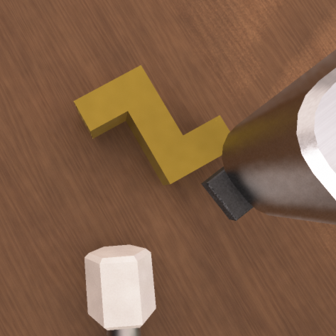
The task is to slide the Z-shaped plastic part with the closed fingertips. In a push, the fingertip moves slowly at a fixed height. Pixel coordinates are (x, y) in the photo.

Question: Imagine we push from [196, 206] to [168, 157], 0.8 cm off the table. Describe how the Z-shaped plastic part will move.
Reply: It slides along with almost no turn.
